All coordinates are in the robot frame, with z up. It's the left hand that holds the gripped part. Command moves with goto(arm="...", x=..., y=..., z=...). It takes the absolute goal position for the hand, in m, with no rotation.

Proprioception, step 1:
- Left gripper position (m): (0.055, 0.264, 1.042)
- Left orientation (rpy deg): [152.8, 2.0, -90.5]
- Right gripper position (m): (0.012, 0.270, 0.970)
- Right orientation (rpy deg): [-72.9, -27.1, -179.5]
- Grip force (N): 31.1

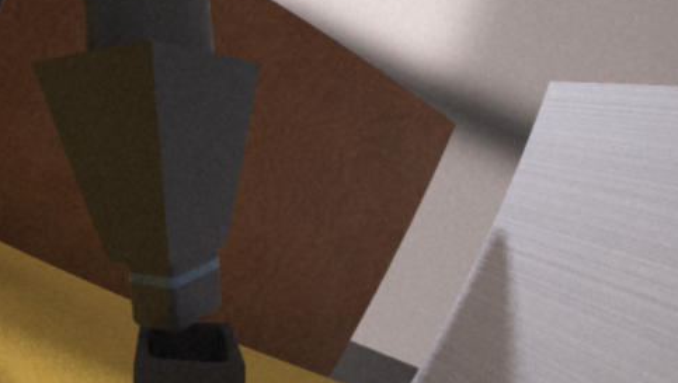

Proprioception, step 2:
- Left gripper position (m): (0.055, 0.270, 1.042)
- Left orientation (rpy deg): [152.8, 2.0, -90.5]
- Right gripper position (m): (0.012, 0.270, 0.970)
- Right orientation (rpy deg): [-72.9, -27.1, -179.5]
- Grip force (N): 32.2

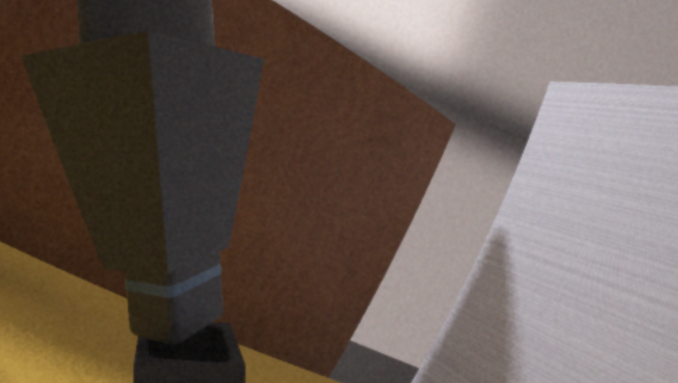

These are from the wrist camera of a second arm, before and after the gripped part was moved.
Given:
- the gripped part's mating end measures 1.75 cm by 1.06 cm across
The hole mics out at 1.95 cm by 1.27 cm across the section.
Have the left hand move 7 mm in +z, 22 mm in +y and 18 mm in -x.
goto(arm="left", x=0.037, y=0.292, z=1.049)
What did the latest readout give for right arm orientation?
[-72.9, -27.1, -179.5]
